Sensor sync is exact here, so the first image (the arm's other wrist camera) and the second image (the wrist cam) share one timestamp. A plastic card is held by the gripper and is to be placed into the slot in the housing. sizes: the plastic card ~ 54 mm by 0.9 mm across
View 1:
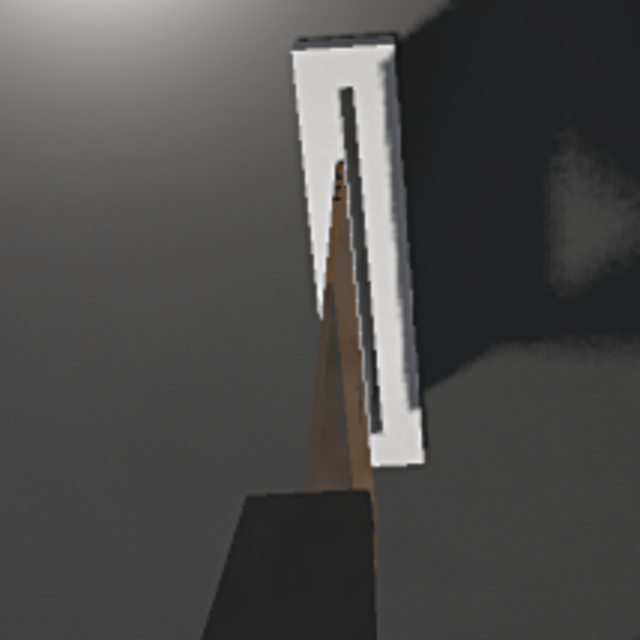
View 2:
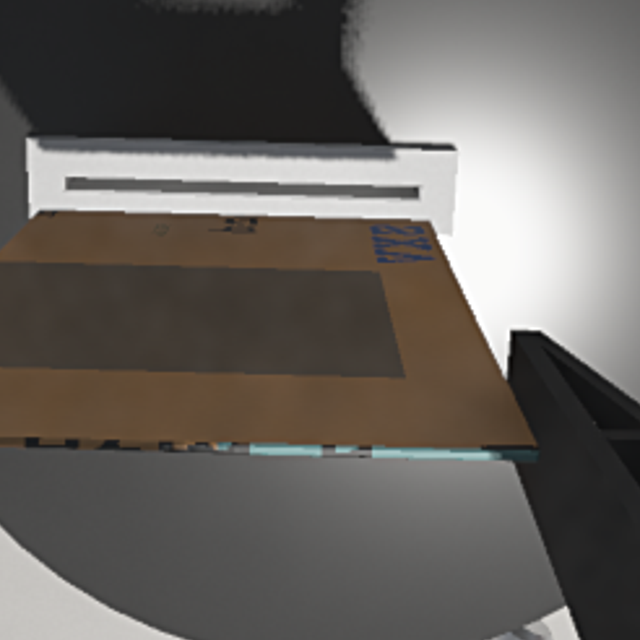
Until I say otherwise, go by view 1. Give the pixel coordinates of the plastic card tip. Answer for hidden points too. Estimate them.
(358, 353)

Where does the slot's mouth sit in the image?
(362, 271)

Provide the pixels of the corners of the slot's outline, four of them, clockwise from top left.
(339, 92), (353, 91), (382, 431), (370, 432)

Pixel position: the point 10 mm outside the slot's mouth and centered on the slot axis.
(360, 306)

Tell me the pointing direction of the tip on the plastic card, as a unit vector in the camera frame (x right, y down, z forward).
[0.00, -0.44, 0.90]

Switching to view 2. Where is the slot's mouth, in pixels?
(242, 188)

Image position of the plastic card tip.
(235, 217)

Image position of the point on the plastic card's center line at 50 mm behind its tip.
(212, 316)

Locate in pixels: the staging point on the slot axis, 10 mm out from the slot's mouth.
(239, 200)

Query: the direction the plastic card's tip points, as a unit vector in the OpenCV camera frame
[0.01, -0.33, 0.94]

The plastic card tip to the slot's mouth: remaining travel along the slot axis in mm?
22.1 mm

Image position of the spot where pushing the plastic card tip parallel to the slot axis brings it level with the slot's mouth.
(241, 188)

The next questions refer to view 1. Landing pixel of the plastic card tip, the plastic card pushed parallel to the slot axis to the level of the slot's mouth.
(362, 271)

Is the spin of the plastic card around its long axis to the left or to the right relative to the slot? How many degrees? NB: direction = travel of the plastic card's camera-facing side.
0 deg

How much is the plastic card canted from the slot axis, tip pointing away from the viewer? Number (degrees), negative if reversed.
0

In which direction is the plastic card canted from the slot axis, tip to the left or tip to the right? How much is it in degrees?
0 deg
